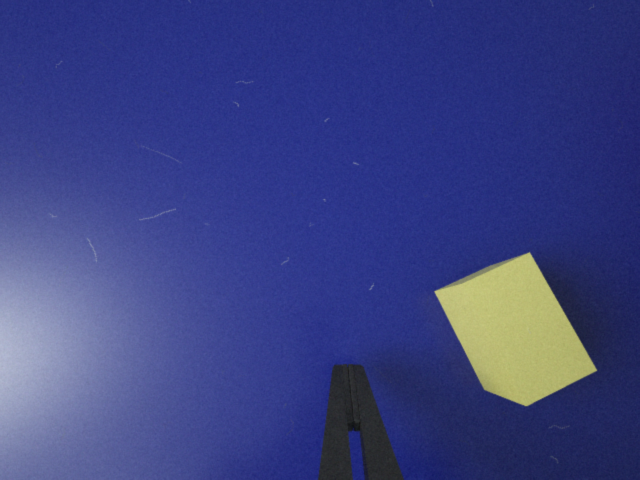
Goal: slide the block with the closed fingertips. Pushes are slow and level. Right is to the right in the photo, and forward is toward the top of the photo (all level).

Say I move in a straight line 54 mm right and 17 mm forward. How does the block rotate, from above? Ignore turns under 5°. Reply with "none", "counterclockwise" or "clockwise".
clockwise

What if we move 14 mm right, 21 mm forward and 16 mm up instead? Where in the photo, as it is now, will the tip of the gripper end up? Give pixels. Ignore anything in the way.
(398, 299)

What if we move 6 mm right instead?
(366, 368)

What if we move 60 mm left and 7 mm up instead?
(152, 371)
